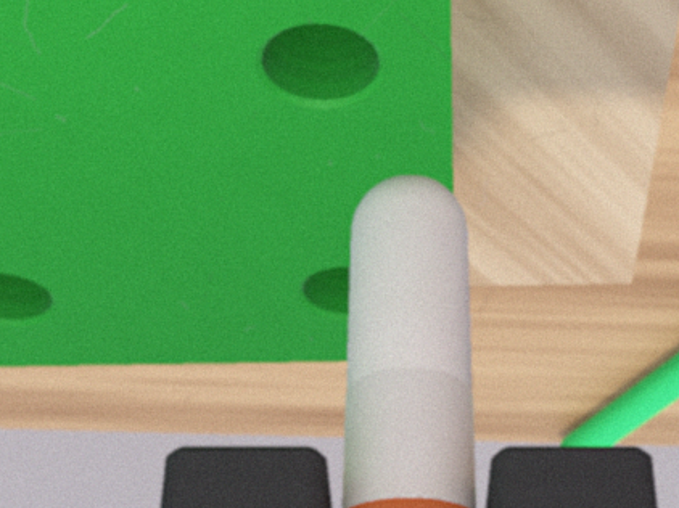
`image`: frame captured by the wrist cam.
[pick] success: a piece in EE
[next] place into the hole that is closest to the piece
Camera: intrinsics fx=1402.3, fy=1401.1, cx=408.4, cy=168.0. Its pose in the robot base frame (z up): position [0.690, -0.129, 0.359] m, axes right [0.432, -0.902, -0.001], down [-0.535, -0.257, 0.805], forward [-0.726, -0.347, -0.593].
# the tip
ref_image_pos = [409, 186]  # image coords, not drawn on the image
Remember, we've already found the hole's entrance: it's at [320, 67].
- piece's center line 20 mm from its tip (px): [409, 432]
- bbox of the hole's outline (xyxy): [261, 28, 379, 104]
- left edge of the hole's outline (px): [261, 66]
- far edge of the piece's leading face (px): [408, 201]
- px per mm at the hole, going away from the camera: 8.5
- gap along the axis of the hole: 8.8 mm
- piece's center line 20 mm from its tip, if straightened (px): [409, 432]
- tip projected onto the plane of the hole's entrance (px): [409, 94]
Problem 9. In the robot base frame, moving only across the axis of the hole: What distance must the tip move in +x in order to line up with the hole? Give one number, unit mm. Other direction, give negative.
0.0
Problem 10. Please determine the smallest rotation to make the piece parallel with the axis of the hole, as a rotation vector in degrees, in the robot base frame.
[0, 0, 0]
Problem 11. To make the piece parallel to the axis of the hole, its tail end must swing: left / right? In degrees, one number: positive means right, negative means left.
0
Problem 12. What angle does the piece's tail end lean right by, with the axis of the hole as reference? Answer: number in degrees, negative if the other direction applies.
0
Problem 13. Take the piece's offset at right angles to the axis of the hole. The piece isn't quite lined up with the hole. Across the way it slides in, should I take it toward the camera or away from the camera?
toward
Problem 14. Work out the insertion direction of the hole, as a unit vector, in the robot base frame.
[0.00, 0.00, -1.00]
